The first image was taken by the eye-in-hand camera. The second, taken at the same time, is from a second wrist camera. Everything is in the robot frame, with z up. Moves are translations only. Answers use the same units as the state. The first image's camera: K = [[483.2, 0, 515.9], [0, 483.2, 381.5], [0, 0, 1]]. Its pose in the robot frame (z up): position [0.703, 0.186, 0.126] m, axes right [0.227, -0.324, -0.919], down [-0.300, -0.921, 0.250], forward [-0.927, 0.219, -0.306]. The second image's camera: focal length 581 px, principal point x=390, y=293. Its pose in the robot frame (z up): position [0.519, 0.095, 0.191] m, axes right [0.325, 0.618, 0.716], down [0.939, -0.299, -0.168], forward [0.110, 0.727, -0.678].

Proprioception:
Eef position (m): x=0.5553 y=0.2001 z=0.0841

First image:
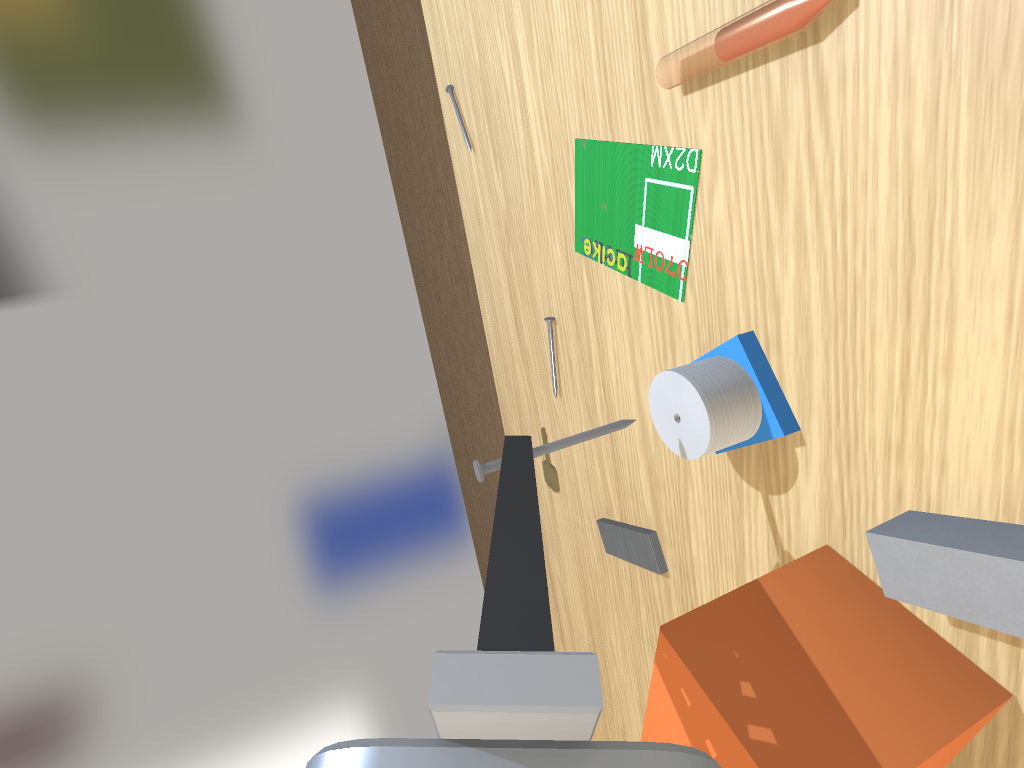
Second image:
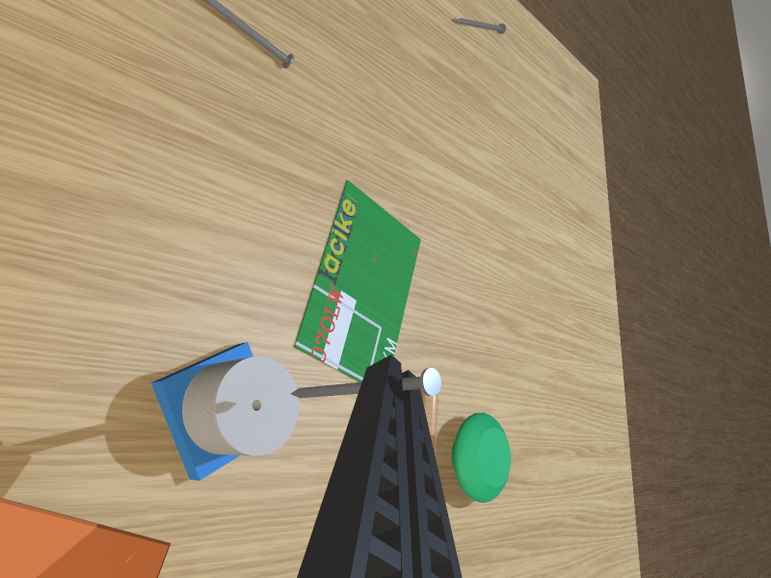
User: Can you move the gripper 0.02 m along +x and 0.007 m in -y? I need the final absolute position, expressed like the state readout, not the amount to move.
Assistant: x=0.5753 y=0.1931 z=0.0841

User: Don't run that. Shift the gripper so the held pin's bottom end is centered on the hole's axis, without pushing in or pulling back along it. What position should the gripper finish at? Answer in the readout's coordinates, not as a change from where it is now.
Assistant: x=0.5567 y=0.1961 z=0.0841
